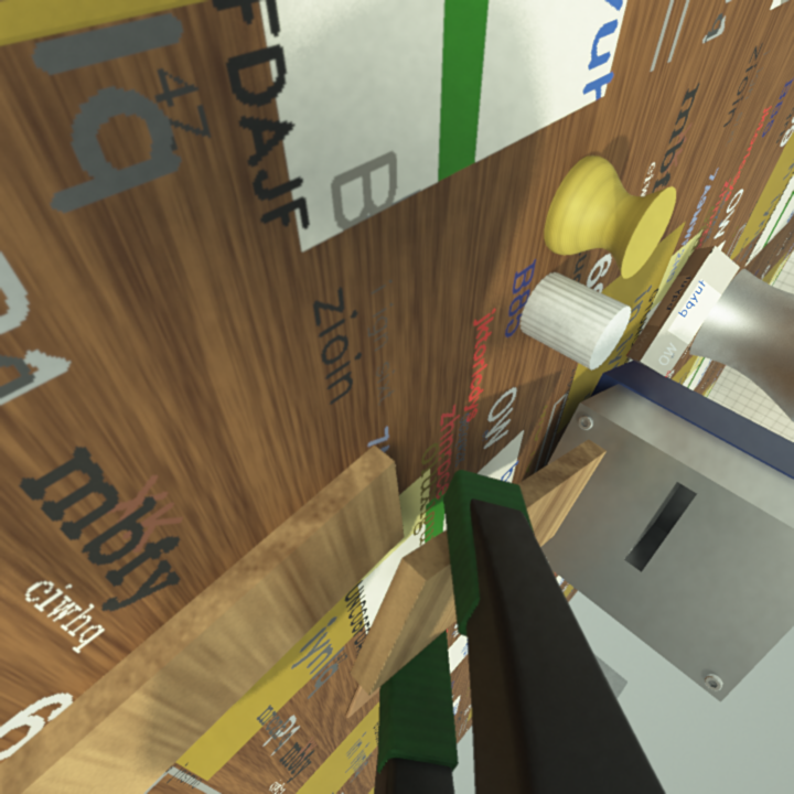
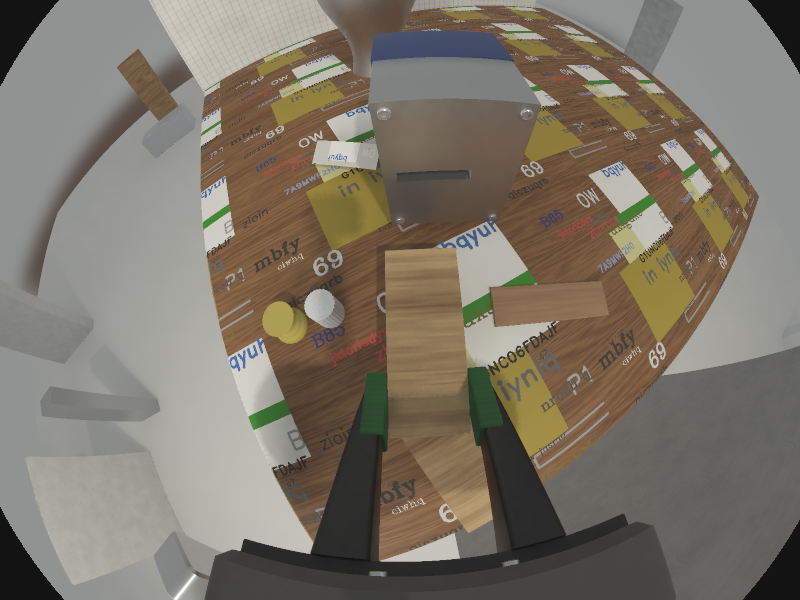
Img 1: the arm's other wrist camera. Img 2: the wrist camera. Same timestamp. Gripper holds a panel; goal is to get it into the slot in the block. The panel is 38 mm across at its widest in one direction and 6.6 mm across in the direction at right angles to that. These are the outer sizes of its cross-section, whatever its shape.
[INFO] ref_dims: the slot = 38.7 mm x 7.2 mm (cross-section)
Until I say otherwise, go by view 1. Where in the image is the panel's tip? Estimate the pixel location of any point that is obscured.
(570, 489)
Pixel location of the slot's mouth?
(658, 528)
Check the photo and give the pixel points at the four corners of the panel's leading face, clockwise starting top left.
(588, 439), (606, 450), (554, 535), (538, 523)
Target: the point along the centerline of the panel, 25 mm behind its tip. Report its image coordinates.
(537, 514)
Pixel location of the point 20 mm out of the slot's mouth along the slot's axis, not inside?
(641, 550)
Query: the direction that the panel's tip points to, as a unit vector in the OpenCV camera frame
[0.64, -0.19, 0.74]
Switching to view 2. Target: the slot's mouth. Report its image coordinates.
(434, 175)
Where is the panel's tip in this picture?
(420, 251)
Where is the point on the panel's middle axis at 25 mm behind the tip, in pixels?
(423, 295)
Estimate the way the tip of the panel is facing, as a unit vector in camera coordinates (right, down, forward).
[-0.04, -0.95, 0.31]
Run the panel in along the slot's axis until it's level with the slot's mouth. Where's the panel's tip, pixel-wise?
(417, 207)
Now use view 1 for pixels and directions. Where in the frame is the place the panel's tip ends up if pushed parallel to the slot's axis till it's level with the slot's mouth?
(603, 464)
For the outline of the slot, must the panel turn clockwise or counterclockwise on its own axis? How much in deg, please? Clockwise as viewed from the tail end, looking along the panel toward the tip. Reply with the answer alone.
1 degree counterclockwise
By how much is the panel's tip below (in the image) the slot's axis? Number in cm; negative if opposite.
-1.92
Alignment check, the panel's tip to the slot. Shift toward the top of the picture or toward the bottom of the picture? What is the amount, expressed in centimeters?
1.92 cm down
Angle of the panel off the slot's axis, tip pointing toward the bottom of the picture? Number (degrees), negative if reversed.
0
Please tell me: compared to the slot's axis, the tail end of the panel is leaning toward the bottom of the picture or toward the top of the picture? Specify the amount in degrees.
0 degrees
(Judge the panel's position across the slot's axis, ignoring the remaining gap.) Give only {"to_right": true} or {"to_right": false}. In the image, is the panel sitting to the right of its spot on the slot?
{"to_right": false}
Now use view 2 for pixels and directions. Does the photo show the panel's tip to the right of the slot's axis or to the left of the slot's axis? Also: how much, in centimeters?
1.11 cm left
